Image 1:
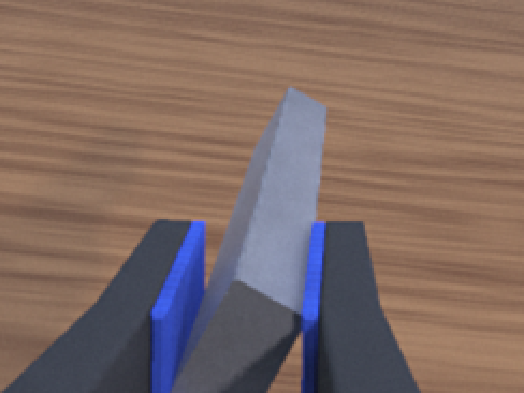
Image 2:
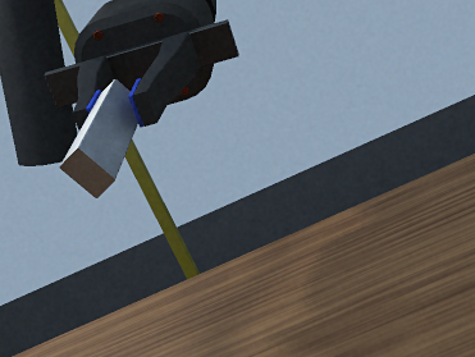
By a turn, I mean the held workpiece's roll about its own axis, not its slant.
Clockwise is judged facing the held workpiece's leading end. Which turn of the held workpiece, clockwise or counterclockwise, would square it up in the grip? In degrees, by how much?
29° clockwise

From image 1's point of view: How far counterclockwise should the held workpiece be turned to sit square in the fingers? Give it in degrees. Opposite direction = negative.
29

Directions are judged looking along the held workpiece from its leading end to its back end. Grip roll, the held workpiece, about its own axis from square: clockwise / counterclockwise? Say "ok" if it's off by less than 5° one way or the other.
Counterclockwise

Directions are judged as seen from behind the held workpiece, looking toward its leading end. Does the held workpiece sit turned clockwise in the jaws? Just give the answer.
Yes
